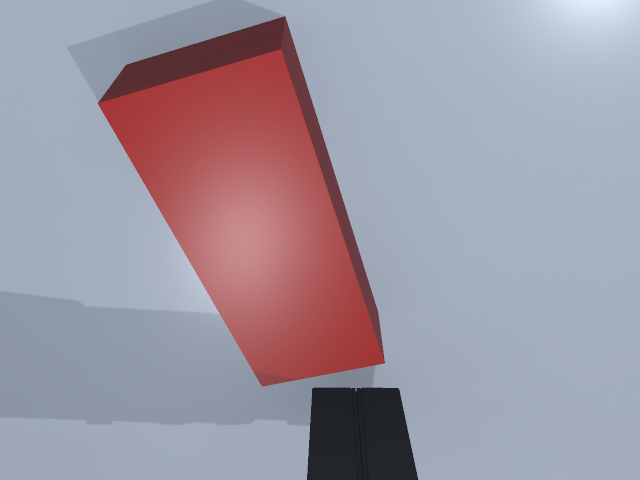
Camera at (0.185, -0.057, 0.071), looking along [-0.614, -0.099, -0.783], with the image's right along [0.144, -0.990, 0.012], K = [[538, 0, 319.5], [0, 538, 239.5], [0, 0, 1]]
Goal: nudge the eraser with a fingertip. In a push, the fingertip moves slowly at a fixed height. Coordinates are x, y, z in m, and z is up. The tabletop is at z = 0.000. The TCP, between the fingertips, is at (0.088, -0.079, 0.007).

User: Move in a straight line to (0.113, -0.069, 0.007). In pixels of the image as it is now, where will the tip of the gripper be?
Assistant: (320, 338)

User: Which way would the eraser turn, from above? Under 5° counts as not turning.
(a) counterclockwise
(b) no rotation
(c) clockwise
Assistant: b

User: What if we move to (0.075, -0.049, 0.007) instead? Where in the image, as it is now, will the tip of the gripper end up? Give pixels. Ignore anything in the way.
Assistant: (203, 446)

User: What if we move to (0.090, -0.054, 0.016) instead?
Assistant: (223, 449)

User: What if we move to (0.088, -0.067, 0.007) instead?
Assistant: (296, 417)

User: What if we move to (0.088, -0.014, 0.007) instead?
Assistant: (23, 397)
